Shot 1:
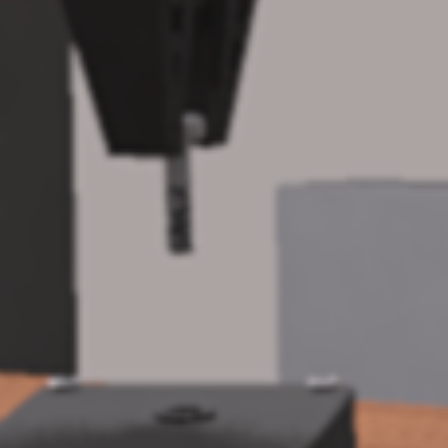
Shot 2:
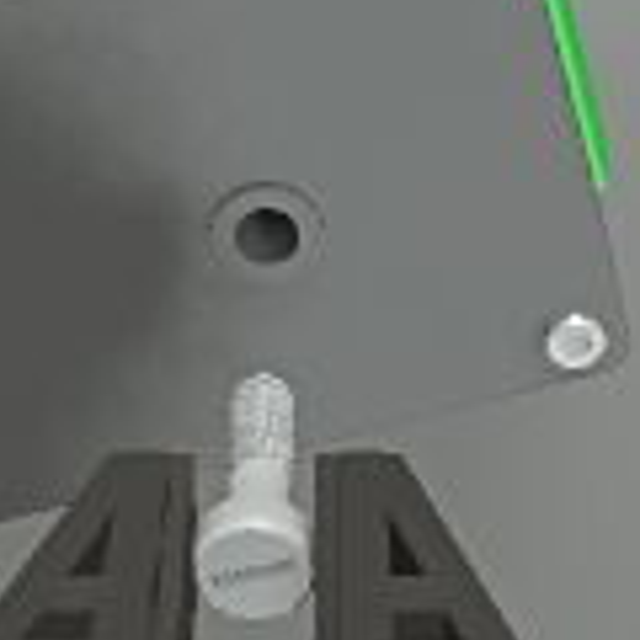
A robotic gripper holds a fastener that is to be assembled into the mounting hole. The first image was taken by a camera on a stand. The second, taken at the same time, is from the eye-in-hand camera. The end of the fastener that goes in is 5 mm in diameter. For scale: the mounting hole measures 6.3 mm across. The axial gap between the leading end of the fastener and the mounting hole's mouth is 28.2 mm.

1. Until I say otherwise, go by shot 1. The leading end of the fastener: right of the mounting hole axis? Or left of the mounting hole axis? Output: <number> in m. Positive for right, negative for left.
0.0001

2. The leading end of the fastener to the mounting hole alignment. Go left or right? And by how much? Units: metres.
Left, 0.0001 m

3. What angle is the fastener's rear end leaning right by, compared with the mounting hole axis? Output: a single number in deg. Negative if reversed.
0
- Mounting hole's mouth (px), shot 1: (185, 410)
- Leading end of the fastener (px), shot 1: (180, 252)
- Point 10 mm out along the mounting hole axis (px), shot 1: (183, 354)
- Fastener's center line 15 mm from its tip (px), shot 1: (177, 168)
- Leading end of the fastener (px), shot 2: (262, 398)
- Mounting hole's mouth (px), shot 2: (266, 236)
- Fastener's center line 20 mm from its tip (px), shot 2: (255, 543)
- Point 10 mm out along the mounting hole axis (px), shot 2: (263, 289)
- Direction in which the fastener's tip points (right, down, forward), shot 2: [0.00, -0.60, 0.80]
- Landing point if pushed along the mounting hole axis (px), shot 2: (270, 236)
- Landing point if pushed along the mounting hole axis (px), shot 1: (185, 409)

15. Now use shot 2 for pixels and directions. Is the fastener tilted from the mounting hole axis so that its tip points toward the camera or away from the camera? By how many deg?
0°
